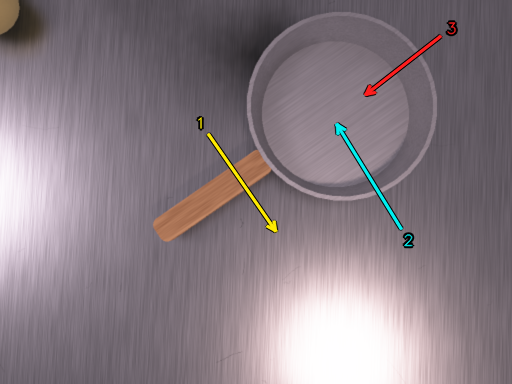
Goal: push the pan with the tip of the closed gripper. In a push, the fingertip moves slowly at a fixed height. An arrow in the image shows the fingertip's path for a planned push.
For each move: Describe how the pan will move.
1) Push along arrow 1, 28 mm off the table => It slides, and turns counterclockwise by about 35° (seen from above).
